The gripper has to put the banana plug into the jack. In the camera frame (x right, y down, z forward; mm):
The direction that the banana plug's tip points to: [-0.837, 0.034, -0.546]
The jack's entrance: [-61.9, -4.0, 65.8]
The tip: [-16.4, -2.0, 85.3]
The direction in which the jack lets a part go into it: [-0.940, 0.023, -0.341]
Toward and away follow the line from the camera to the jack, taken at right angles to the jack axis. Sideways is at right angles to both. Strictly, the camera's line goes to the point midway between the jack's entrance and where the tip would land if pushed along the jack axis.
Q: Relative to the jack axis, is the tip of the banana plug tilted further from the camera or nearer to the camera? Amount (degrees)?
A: nearer, 13°
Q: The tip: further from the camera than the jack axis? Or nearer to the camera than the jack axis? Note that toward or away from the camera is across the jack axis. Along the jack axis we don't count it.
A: further
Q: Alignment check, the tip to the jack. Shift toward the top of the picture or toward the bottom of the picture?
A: up
